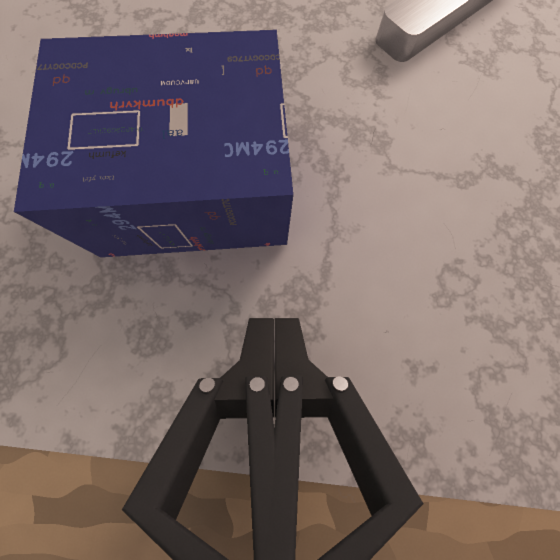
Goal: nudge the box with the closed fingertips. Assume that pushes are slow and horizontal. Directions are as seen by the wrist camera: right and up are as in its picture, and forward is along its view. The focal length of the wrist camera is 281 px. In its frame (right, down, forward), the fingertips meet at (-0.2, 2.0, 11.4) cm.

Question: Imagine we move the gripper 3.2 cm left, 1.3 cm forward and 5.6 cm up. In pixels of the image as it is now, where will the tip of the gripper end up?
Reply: (203, 198)

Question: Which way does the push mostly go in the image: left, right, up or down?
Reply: up

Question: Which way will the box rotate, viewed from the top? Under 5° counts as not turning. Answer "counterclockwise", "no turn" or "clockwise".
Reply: no turn
